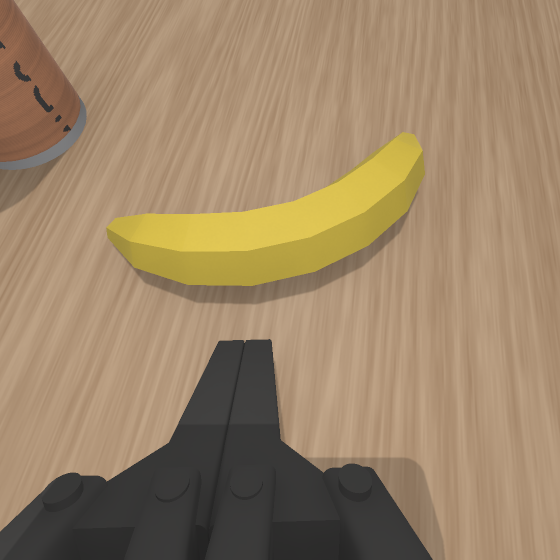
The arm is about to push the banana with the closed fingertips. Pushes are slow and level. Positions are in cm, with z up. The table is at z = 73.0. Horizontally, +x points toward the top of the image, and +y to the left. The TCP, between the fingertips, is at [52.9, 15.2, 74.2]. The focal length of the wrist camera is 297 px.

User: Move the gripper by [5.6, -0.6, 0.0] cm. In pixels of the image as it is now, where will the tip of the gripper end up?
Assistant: [269, 210]

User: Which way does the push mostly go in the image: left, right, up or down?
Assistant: up

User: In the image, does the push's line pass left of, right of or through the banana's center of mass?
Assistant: Left of it

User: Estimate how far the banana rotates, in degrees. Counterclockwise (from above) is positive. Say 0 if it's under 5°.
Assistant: -19
